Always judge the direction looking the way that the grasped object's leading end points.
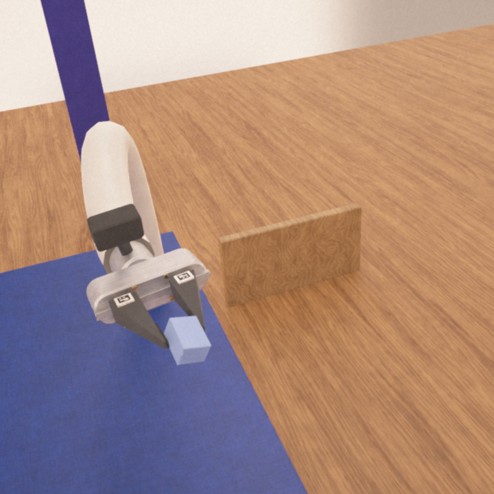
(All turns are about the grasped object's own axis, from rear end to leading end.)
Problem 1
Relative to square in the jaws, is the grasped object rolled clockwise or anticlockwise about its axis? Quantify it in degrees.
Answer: 23.0 degrees anticlockwise
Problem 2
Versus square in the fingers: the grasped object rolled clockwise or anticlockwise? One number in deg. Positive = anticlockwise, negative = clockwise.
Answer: 23.0
